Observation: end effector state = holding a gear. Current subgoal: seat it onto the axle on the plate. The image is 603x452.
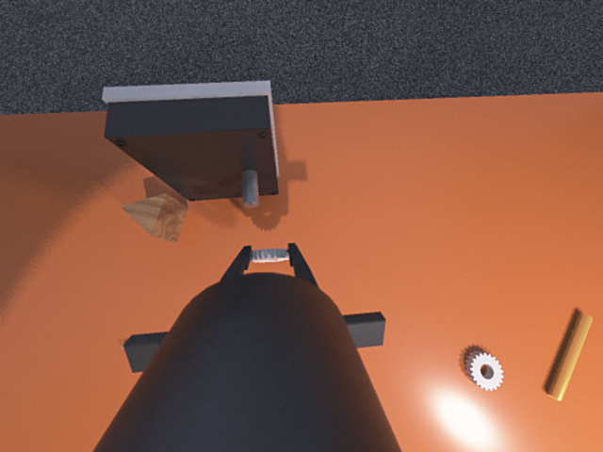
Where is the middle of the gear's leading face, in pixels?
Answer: (269, 251)
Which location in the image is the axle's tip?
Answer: (251, 206)
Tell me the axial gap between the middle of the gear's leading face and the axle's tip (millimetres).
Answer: 36 mm
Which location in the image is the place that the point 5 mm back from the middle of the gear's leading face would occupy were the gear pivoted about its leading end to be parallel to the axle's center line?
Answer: (269, 257)
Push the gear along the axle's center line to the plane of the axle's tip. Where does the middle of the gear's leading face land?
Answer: (266, 209)
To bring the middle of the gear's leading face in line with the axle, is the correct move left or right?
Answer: Left
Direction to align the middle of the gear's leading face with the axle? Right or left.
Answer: Left
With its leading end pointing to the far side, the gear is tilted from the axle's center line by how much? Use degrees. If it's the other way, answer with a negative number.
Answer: 1
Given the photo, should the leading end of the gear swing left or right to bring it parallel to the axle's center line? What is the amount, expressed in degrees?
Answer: Left, 2°
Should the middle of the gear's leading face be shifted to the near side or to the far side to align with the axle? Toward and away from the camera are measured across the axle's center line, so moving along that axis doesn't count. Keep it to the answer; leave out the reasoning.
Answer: Near side
